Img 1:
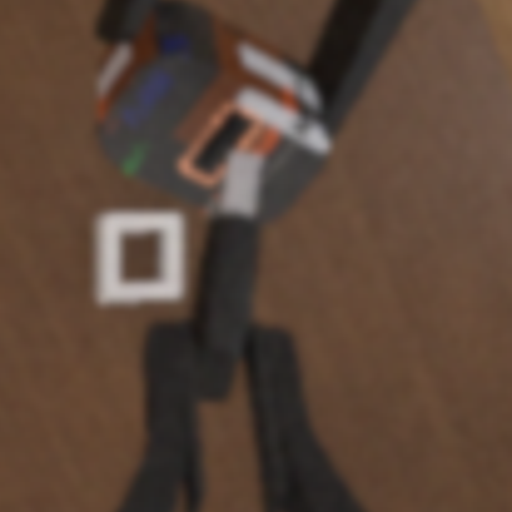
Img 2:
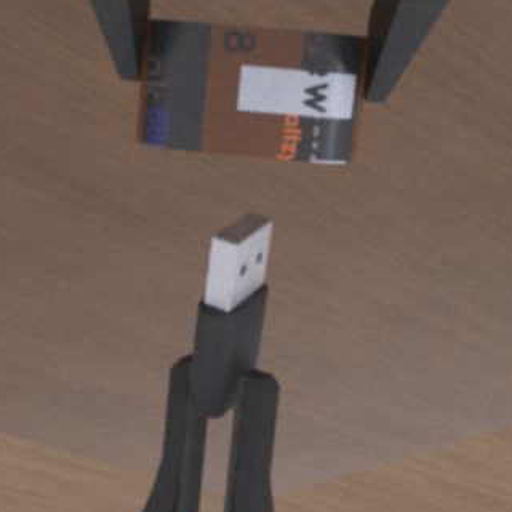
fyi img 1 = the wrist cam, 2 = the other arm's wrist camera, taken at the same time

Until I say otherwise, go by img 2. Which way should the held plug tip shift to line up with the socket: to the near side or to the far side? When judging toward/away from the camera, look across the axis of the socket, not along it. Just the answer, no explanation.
far side
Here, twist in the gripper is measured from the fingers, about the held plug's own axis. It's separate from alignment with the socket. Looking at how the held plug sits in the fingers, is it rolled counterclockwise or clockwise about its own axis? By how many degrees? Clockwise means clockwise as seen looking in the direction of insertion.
1° counterclockwise
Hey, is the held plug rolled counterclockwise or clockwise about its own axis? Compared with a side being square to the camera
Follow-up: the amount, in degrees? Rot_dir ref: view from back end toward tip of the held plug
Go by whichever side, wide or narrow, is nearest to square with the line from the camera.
26° counterclockwise
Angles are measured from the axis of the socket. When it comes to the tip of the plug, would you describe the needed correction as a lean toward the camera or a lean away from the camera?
Away
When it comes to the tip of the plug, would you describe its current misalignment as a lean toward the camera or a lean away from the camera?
Toward
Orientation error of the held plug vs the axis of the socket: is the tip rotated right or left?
right
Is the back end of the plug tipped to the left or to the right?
left
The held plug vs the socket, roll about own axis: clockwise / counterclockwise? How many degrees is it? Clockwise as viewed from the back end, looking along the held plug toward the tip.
27° counterclockwise
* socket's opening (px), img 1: (221, 143)
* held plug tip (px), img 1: (238, 180)
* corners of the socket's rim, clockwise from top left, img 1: (231, 105), (259, 120), (211, 180), (184, 166)
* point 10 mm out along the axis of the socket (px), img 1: (226, 183)
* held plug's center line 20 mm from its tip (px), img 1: (223, 293)
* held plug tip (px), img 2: (243, 227)
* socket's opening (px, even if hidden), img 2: (249, 149)
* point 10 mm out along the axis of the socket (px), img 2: (242, 212)
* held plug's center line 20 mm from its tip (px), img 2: (228, 334)
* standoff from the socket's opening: 11.9 mm
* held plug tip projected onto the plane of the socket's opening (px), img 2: (250, 151)
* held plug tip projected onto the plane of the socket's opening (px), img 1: (231, 133)
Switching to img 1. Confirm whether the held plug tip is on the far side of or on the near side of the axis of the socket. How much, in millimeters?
1.6 mm to the near side
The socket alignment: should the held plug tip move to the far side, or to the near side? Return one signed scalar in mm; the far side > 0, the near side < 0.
1.6
